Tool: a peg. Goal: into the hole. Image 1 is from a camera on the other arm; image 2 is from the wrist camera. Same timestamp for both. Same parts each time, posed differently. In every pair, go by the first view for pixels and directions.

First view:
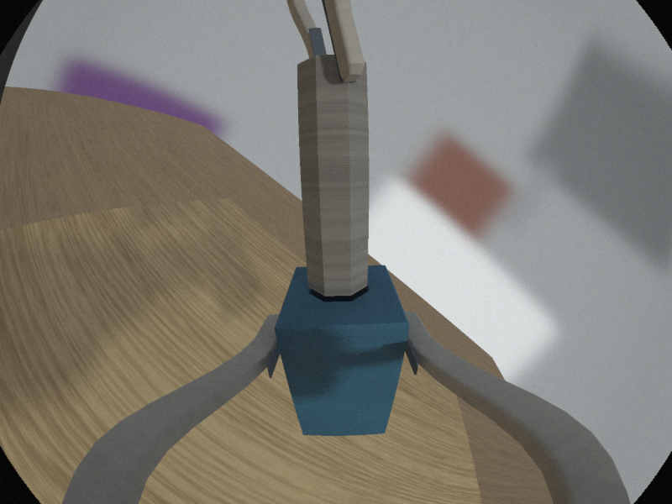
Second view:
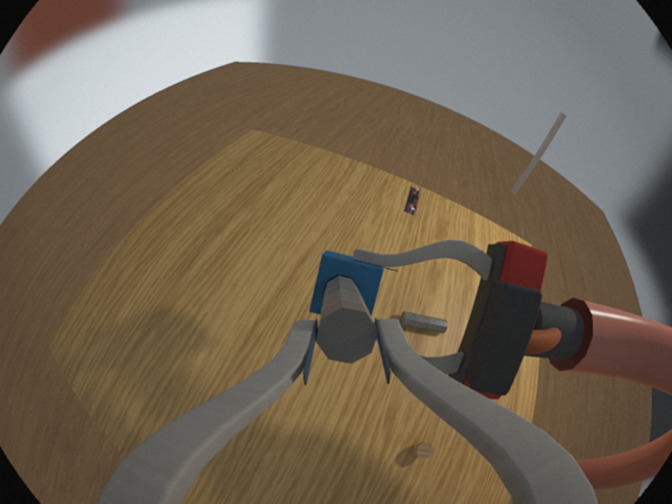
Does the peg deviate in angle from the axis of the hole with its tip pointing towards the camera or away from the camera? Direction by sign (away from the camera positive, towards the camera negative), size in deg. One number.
0

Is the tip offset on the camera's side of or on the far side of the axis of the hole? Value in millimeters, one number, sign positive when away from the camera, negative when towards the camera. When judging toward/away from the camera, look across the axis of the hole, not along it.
-0.3

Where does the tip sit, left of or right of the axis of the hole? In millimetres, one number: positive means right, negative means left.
0.0

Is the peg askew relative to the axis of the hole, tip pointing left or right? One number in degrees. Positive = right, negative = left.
0

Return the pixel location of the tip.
[337, 280]

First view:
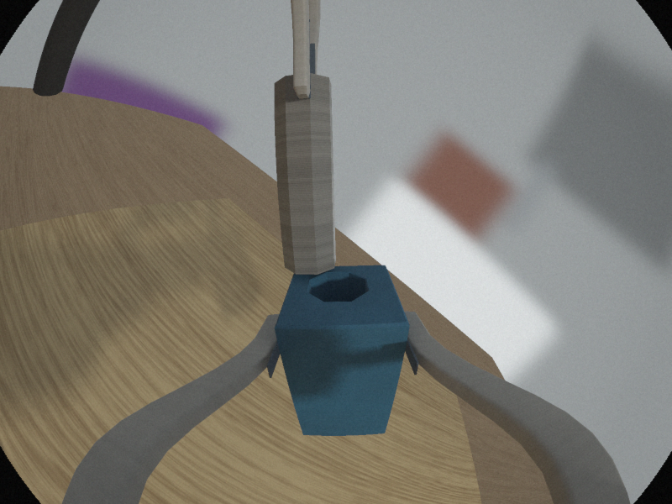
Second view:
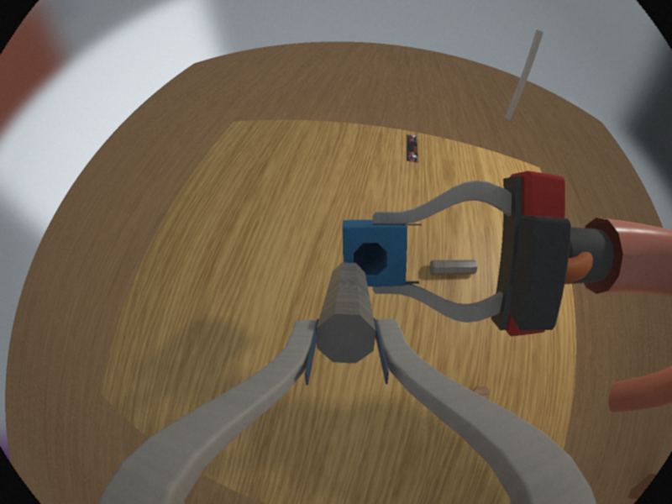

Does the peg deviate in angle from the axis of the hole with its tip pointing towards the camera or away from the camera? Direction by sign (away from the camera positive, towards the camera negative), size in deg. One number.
-2

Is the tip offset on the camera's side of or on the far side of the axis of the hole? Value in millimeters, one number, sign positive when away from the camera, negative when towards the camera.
14.5

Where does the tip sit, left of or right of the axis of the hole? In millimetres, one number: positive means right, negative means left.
-9.7

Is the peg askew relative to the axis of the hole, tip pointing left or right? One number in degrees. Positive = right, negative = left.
0

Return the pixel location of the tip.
[310, 263]
